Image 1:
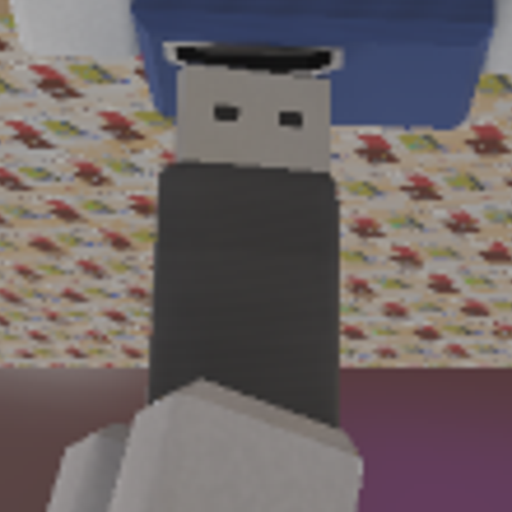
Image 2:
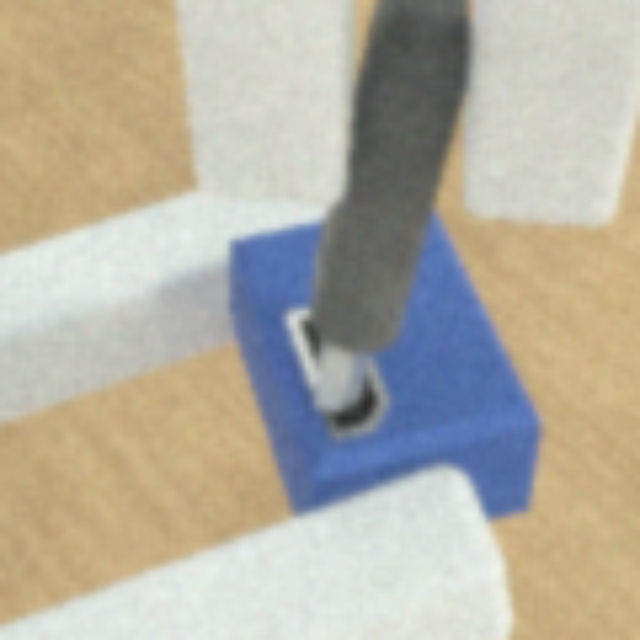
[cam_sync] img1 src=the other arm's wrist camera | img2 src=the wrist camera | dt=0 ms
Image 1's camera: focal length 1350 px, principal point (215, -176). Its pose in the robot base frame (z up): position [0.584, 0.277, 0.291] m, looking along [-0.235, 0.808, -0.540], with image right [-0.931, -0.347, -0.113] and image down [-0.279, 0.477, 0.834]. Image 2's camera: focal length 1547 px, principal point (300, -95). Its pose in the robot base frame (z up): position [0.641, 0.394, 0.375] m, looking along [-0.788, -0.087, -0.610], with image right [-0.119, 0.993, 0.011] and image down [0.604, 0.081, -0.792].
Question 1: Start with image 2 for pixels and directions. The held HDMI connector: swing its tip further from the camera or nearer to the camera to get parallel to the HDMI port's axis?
Further

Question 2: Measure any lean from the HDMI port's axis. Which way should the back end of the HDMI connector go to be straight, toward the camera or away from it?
Toward the camera, by 4°.

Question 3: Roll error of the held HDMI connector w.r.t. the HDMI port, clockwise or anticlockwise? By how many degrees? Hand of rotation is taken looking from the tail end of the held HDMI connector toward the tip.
Clockwise, 22°

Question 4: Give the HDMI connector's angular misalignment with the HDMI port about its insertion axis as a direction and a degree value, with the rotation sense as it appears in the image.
clockwise 22 deg

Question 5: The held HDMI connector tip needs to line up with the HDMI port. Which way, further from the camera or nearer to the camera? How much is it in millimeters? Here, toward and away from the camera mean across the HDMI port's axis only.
Further, 0.1 mm

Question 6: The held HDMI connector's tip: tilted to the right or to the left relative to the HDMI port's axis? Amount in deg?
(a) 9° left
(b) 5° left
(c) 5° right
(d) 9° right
a
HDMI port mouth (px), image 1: (253, 59)
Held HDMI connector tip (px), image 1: (251, 74)
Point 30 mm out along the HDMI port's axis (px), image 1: (235, 401)
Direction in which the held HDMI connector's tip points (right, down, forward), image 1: [0.03, -0.92, 0.39]
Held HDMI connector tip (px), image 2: (340, 358)
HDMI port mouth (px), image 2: (340, 367)
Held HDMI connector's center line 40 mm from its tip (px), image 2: (420, 44)
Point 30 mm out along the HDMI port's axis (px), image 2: (345, 154)
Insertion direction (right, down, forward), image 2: [0.00, 0.82, 0.57]
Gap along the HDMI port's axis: 1.5 mm
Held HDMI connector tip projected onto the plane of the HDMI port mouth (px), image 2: (339, 368)
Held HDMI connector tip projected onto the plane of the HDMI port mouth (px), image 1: (252, 58)
